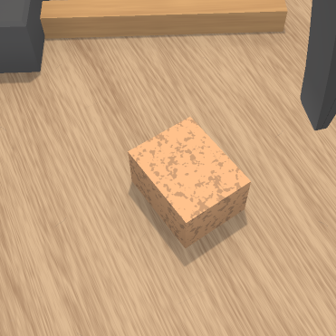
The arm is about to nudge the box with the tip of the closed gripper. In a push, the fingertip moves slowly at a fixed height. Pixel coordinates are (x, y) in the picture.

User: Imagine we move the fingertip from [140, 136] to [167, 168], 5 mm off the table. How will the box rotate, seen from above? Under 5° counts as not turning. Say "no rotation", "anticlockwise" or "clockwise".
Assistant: no rotation
